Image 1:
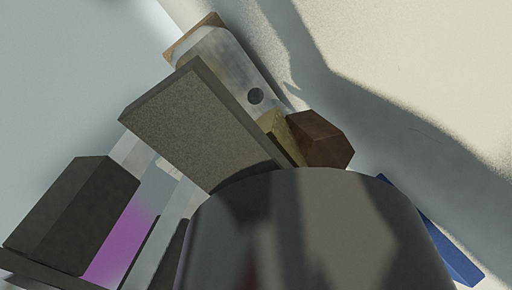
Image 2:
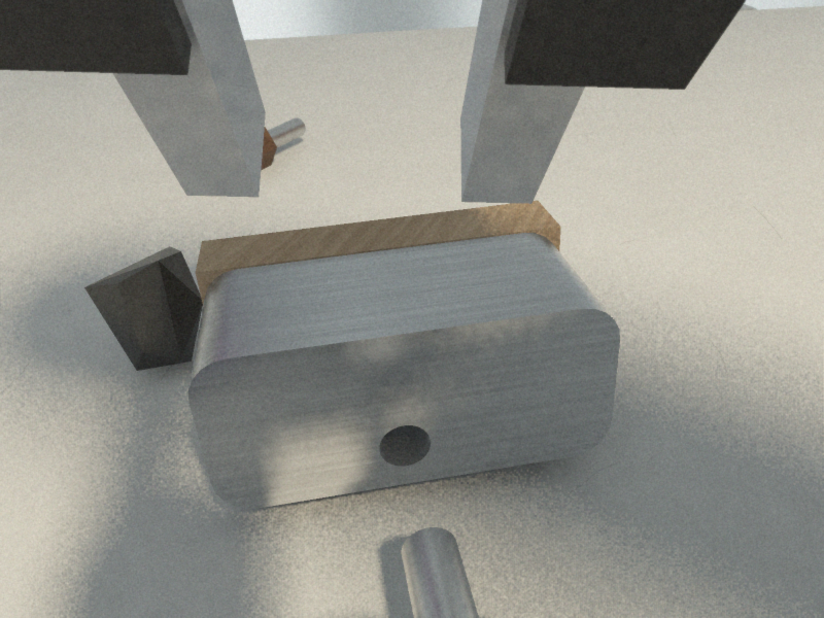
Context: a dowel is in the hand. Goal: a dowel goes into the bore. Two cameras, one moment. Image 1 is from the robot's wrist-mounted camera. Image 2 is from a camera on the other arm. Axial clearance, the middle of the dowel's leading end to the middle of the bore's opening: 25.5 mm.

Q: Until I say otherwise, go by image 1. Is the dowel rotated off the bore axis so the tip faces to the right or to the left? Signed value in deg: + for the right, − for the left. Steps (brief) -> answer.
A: Tip at (272, 107)
50 mm back along its center line: (317, 149)
If it were straight, that would be at (322, 145)
The difference has a component of 4.6 px to the left
At about 2.29 px/mm, that's 4.6 / 2.29 = 2.0 mm
Its back end leans asin(2.0 / 50) = 2° that way, so its tip points to the right
=> 2
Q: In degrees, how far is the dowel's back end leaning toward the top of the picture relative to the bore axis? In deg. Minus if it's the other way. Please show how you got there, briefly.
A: Tip at (272, 107)
50 mm back along its center line: (317, 149)
If it were straight, that would be at (322, 145)
The difference has a component of 3.7 px toward the bottom of the picture
At about 2.33 px/mm, that's 3.7 / 2.33 = 1.6 mm
Its back end leans asin(1.6 / 50) = 2° that way, so its tip points toward the top of the picture
=> -2
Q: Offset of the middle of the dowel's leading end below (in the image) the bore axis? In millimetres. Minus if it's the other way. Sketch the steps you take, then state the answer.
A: Tip at (272, 107), bore at (255, 96)
Gap along the axis ≈ 25.5 mm
Pushed straight in, it lands at (256, 94)
Its miss has a component of 1.1 px toward the top of the picture
Scale that way ≈ 1.59 px/mm
Offset = 1.1 / 1.59 = 0.7 mm
=> -0.7
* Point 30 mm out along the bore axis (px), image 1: (274, 111)
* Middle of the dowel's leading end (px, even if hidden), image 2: (428, 544)
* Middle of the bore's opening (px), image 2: (405, 446)
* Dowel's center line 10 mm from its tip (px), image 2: (438, 588)
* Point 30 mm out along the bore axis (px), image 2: (432, 559)
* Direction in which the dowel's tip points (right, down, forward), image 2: [-0.16, -0.44, 0.88]
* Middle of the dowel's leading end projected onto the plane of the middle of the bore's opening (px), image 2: (405, 450)
